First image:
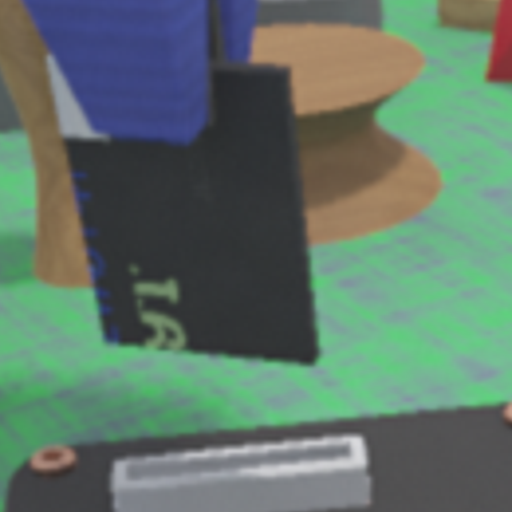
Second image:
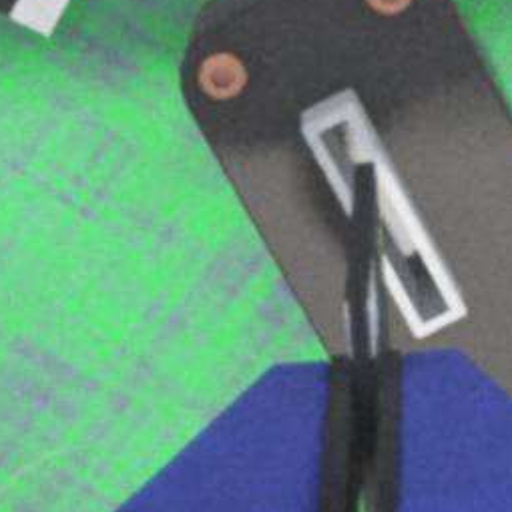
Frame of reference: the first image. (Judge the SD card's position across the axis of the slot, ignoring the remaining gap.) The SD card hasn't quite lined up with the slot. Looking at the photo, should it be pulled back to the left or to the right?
It should be pulled back to the right.
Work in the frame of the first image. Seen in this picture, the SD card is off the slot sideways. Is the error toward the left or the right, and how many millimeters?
Toward the left, 1.3 mm
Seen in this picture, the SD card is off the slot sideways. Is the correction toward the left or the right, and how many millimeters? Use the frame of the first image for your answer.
Toward the right, 1.3 mm
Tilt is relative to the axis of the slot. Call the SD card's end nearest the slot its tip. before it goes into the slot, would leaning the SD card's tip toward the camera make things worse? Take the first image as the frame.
no
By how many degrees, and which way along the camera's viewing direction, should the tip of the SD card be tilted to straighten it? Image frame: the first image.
3.2° toward the camera
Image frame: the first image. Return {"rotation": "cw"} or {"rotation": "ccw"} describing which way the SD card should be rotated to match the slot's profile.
{"rotation": "ccw"}
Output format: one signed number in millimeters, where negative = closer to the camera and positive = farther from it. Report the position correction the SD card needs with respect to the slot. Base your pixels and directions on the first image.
1.3
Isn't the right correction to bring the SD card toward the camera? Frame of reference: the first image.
No
